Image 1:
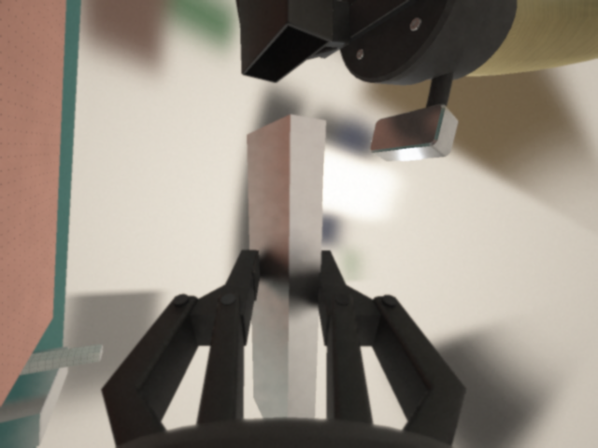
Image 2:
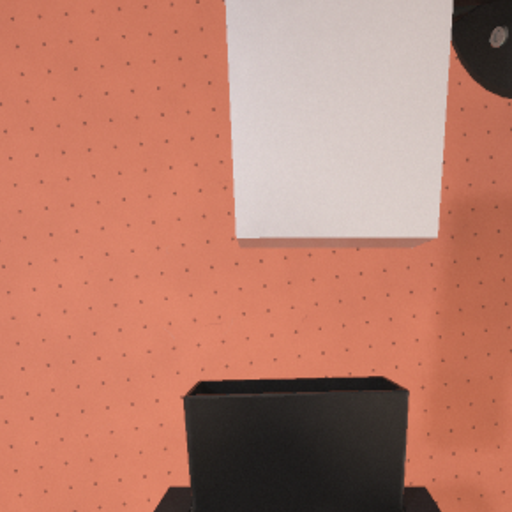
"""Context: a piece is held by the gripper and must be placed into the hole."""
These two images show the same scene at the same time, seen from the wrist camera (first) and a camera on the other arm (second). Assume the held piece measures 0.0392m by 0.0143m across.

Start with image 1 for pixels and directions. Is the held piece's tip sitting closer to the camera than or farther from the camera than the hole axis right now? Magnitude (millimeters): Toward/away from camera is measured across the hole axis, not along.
closer, 10 mm
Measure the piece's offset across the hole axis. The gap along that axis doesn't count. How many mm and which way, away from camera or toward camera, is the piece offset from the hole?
10 mm toward the camera.
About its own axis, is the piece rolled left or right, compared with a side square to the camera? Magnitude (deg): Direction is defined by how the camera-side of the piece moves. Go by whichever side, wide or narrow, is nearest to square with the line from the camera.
right, 29 degrees
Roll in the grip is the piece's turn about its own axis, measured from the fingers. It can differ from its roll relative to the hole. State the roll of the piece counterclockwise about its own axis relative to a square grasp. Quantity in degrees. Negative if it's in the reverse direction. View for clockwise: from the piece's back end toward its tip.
-30
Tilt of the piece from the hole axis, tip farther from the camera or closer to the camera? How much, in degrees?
0 degrees
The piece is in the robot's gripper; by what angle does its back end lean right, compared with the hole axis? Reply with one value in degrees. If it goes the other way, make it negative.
0
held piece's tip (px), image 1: (280, 128)
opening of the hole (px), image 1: (280, 60)
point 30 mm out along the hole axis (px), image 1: (280, 135)
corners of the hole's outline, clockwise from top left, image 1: (288, 25), (329, 41), (275, 82), (243, 74)
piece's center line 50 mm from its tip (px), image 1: (280, 247)
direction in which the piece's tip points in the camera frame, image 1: [0.01, -0.98, -0.19]
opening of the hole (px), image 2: (295, 385)
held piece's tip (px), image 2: (332, 243)
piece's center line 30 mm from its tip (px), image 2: (334, 74)
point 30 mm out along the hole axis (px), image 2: (292, 234)
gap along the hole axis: 29 mm
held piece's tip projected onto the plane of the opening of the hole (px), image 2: (331, 380)
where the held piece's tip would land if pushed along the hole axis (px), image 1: (280, 47)
